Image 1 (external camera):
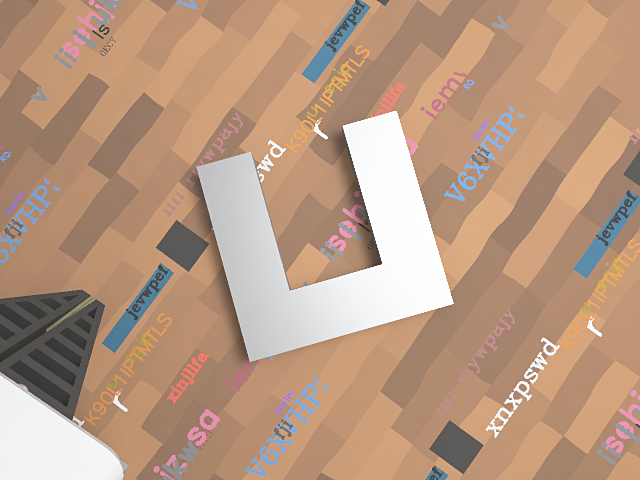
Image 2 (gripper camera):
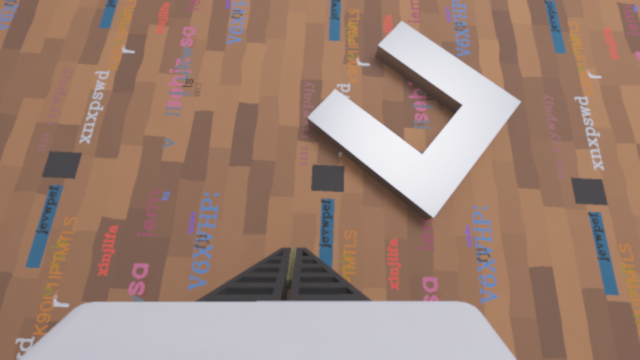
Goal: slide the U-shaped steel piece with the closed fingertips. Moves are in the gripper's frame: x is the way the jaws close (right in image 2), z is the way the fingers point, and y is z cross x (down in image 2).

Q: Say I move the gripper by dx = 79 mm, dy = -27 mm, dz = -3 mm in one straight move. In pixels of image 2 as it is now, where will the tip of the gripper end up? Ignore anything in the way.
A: (448, 208)

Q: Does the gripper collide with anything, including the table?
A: No
